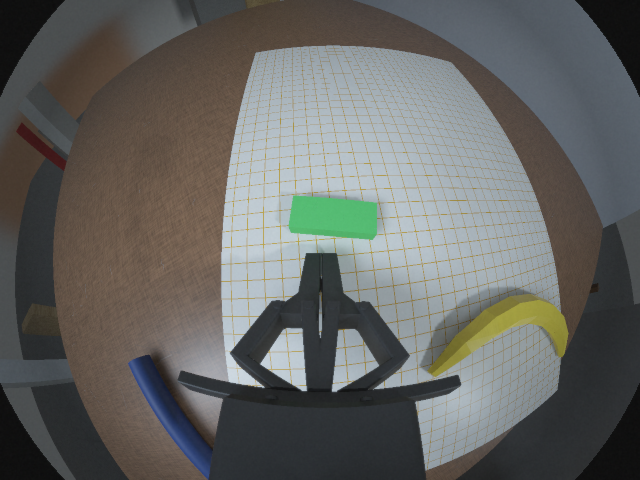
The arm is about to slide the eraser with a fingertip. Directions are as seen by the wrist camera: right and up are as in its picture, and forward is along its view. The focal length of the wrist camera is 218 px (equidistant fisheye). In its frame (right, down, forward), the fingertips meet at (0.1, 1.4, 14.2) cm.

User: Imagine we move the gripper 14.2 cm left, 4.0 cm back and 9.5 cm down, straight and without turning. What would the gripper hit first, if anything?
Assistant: The rod

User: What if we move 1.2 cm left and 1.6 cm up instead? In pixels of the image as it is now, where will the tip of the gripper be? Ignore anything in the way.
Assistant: (302, 237)

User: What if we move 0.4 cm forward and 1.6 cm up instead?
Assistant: (321, 237)
